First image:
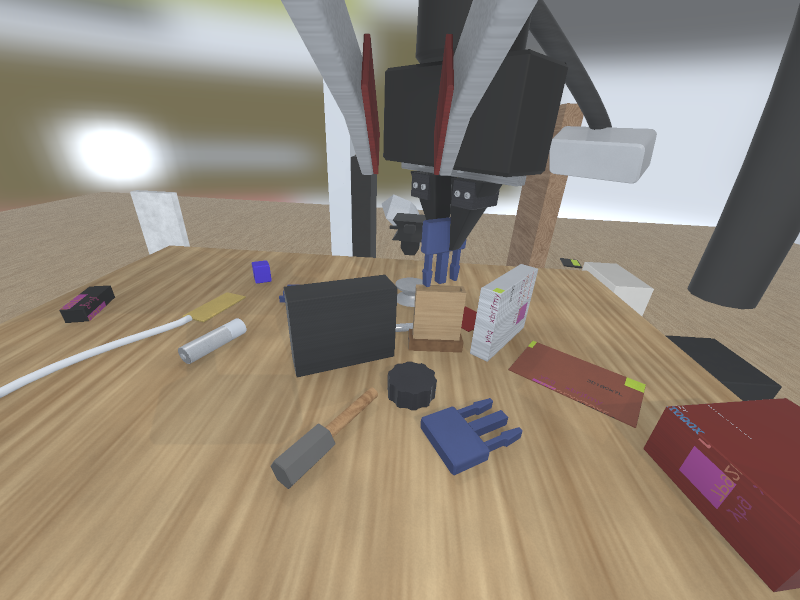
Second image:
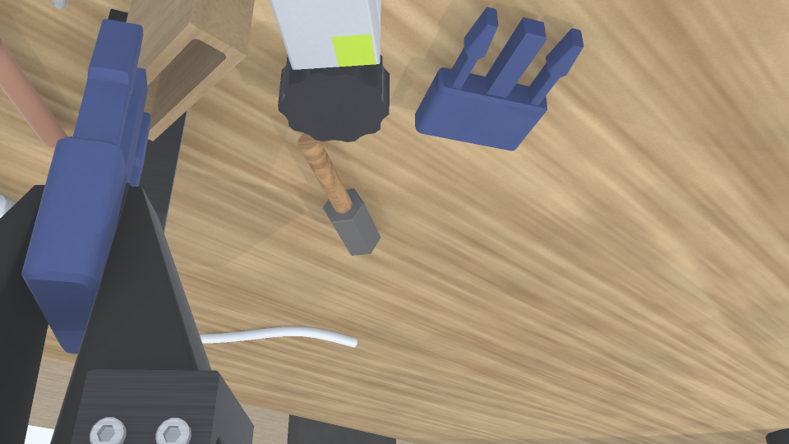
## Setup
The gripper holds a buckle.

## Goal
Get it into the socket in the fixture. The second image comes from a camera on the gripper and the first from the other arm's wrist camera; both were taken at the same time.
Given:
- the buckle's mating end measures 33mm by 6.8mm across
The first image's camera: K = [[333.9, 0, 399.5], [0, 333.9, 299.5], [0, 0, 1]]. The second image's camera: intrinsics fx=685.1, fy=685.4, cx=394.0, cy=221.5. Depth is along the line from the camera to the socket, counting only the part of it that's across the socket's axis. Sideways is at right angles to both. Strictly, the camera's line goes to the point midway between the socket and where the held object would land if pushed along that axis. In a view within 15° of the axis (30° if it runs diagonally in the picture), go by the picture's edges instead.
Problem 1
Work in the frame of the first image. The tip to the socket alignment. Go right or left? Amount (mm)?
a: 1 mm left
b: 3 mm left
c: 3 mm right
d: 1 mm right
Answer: d

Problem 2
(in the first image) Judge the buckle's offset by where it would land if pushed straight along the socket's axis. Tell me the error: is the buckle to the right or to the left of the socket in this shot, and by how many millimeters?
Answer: To the left, 1 millimeter

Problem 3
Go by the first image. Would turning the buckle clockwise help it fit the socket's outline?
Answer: Yes.

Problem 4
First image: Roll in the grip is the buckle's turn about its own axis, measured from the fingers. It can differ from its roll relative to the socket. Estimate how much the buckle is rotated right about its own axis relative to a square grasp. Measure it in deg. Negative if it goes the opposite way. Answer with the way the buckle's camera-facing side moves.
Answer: -13

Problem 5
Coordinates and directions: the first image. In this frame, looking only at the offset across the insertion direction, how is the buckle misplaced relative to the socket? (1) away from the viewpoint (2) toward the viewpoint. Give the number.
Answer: 1

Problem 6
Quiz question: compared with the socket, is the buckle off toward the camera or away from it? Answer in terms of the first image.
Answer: Away from it

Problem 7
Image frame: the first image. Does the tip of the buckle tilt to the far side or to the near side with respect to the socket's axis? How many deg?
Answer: 1° to the far side
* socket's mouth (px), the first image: (440, 288)
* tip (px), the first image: (440, 282)
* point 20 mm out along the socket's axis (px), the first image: (443, 264)
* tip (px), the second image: (129, 75)
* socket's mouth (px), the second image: (169, 88)
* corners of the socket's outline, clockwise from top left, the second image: (194, 37), (228, 56), (147, 131), (116, 117)
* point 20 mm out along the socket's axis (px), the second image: (152, 170)
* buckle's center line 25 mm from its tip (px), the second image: (105, 184)
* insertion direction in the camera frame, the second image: [0.00, -0.87, 0.49]
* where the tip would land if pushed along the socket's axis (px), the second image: (130, 68)
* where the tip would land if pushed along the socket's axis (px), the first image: (439, 284)

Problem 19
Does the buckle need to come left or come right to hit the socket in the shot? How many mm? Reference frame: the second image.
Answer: Right, 8 mm

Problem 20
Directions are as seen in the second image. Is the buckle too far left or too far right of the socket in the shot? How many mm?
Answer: Left, 8 mm
